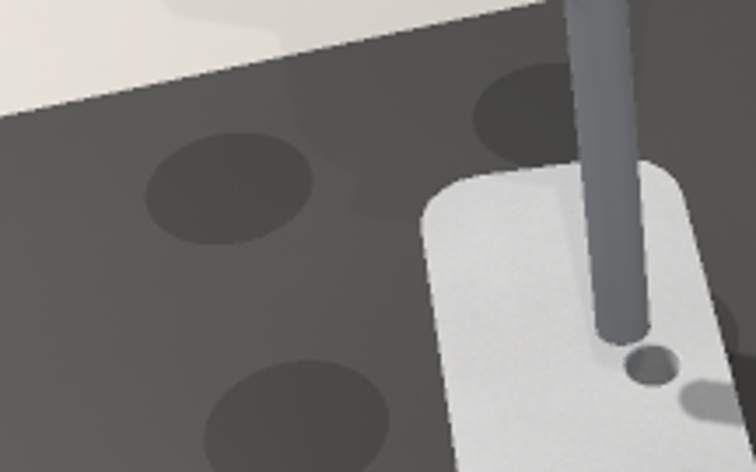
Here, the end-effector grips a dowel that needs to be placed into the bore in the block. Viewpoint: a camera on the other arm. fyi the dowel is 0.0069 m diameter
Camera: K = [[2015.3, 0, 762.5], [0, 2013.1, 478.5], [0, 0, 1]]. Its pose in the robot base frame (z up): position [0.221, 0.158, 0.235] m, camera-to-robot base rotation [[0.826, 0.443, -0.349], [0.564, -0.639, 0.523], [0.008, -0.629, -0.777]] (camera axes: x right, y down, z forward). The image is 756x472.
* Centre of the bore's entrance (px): (653, 364)
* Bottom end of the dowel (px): (623, 328)
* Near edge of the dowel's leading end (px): (623, 345)
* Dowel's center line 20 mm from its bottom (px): (612, 199)
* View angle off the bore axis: 42°
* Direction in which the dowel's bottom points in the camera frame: [0.02, 0.72, 0.69]
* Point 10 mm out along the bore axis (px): (650, 311)
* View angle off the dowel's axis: 51°
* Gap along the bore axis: 10.2 mm
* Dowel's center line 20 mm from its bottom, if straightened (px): (615, 213)
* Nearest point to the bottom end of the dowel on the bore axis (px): (650, 310)
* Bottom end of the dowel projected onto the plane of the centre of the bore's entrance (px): (626, 381)
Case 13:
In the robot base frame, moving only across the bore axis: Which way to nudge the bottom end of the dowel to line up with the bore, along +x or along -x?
+x
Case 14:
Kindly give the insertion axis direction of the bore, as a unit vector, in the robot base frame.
[0.00, 0.00, -1.00]
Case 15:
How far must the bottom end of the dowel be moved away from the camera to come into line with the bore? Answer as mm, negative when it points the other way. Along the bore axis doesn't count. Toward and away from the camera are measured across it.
2.8
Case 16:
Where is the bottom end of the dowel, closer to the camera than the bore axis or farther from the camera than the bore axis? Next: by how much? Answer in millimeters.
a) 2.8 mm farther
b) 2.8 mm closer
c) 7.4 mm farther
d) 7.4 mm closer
b
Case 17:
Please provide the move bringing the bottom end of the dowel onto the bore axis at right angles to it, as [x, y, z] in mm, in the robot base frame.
[1.1, 4.5, 0.0]
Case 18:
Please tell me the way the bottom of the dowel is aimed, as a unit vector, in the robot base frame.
[0.09, -0.09, -0.99]
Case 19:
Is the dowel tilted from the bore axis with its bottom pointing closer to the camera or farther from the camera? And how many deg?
7° closer
